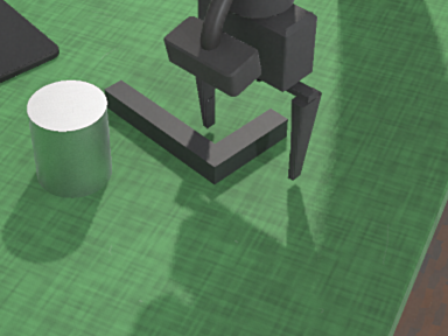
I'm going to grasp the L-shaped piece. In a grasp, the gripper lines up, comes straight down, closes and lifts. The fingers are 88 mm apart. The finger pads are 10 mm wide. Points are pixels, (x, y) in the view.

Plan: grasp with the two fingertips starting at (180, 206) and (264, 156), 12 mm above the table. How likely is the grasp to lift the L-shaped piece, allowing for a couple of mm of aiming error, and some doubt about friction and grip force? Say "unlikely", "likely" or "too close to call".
unlikely
